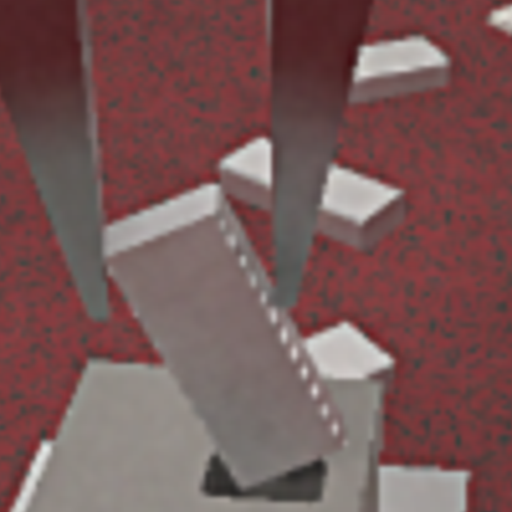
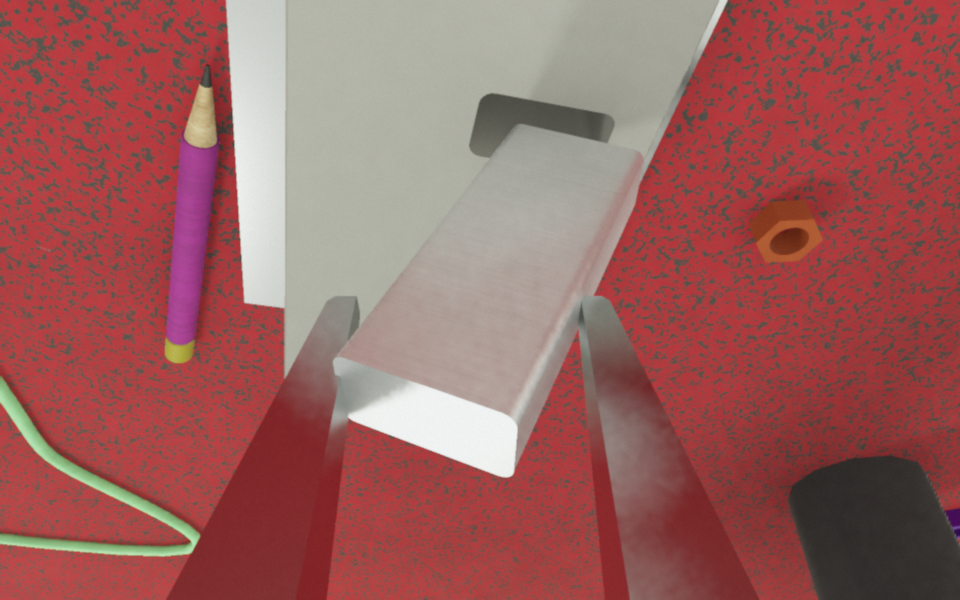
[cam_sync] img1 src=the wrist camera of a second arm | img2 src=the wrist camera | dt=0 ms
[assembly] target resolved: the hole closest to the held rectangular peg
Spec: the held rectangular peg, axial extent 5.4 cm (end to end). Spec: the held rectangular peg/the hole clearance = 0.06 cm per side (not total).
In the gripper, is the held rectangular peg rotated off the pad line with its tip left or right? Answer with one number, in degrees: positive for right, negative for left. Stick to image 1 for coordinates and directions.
+23

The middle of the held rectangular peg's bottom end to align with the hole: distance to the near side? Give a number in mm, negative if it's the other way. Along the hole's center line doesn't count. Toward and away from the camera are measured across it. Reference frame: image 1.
-1

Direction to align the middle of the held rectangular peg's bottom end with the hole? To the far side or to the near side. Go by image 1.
Far side

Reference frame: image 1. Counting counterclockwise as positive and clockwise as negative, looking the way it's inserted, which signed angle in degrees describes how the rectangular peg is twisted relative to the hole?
12°

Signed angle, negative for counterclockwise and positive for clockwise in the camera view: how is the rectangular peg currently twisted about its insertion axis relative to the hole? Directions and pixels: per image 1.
-12°

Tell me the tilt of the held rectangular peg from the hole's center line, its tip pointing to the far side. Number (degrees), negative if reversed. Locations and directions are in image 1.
-4

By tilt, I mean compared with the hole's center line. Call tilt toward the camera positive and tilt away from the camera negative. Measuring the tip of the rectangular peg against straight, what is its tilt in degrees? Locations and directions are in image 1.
+4°
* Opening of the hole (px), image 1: [265, 477]
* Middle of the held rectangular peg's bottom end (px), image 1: [291, 451]
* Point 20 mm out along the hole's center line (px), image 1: [263, 394]
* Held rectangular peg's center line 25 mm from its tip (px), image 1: [233, 350]
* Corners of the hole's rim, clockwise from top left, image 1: [211, 451], [329, 459], [320, 503], [198, 495]
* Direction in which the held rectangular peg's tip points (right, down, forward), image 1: [0.34, 0.80, 0.49]
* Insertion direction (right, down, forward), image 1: [-0.06, 0.85, 0.53]
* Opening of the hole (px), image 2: [540, 135]
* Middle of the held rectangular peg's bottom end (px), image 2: [573, 167]
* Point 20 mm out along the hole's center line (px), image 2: [548, 215]
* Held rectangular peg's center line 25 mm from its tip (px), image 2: [518, 259]
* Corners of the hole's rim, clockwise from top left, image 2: [481, 90], [618, 116], [594, 176], [466, 154]
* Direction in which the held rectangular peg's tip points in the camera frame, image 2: [0.39, -0.63, 0.67]
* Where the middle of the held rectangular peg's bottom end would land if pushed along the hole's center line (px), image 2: [569, 141]
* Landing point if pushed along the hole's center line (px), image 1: [291, 479]

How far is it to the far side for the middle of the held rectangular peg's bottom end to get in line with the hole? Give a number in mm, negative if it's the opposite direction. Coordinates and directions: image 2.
-2

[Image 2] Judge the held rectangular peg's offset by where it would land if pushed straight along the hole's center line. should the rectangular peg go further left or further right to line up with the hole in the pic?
further left

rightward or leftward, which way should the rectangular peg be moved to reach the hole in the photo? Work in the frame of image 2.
leftward
